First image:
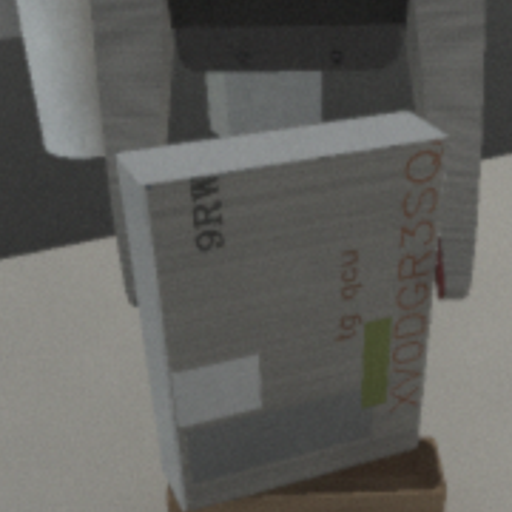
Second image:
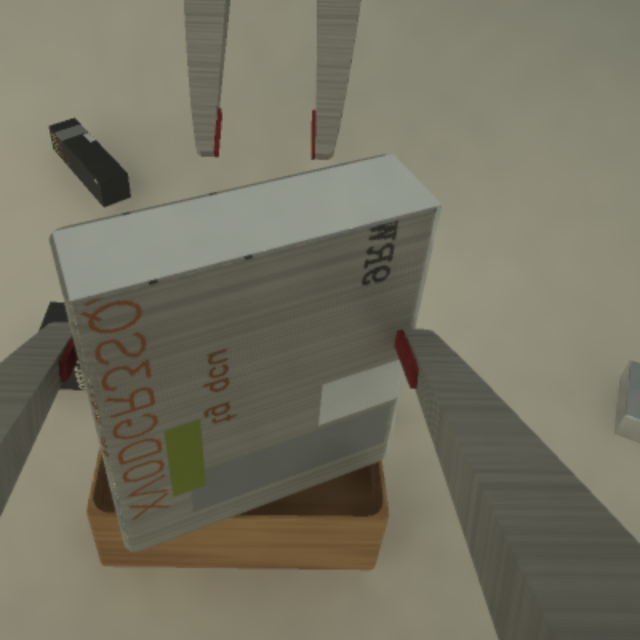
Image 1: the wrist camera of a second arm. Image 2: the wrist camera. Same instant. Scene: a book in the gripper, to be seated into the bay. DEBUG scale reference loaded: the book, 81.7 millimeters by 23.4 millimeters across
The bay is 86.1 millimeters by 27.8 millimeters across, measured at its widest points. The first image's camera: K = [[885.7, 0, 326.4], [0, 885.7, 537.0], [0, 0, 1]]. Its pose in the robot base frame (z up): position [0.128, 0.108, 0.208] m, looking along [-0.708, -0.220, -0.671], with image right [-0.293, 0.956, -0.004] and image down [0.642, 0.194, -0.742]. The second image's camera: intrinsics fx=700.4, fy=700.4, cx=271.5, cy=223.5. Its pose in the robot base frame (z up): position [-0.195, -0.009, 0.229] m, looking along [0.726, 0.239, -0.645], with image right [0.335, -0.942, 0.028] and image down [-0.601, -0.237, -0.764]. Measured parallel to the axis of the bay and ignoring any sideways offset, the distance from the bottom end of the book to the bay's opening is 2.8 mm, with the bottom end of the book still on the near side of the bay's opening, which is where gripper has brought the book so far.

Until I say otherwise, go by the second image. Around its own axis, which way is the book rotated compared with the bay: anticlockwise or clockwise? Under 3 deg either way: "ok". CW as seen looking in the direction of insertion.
Anticlockwise
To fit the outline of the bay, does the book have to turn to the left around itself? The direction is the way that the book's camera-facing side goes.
Yes
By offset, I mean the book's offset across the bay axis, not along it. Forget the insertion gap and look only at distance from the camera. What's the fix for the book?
Move it away from the camera.
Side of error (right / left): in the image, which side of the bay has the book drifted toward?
Right
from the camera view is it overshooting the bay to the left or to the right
to the right
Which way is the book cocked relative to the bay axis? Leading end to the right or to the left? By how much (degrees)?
Right, 1 deg
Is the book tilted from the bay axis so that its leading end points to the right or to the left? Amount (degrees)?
Right, 1 deg
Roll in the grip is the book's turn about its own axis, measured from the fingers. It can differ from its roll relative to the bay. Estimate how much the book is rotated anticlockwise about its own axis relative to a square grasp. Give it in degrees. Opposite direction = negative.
22
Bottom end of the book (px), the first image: [294, 457]
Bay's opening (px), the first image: [306, 467]
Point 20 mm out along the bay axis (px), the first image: [304, 415]
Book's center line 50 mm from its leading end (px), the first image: [291, 318]
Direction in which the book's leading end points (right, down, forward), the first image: [-0.01, 0.73, 0.68]
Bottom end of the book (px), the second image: [251, 470]
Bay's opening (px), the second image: [239, 471]
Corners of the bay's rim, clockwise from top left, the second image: [106, 429], [375, 433], [385, 516], [89, 512]
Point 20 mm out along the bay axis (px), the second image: [239, 433]
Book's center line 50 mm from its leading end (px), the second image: [251, 363]
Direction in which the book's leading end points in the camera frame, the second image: [-0.02, 0.77, 0.64]
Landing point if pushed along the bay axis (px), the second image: [251, 475]
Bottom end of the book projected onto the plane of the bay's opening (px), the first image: [294, 464]
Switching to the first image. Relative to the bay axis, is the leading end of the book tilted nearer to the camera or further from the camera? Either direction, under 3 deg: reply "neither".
neither
